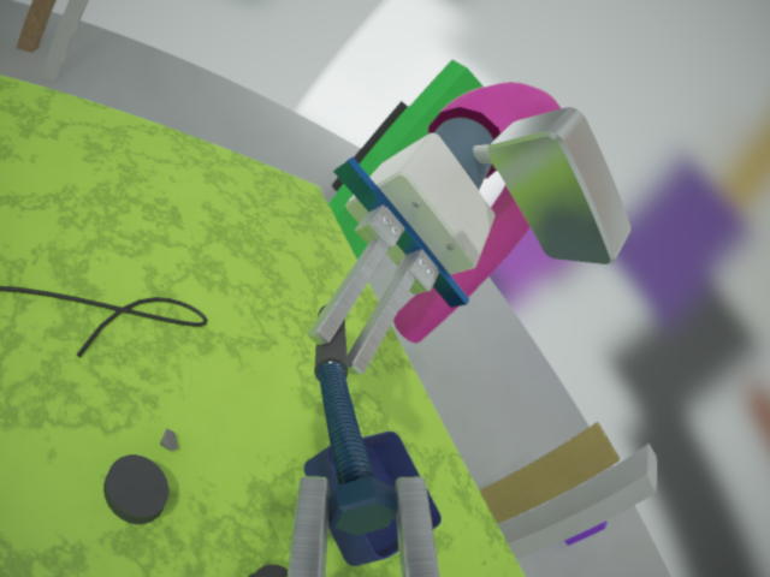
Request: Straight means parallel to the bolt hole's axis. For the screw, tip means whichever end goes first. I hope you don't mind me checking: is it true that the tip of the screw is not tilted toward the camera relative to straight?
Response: Yes

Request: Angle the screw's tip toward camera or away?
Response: toward

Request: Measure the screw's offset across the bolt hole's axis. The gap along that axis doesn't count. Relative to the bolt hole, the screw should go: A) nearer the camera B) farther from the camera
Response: B

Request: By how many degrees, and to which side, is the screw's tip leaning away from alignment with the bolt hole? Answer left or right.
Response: 7 degrees, left
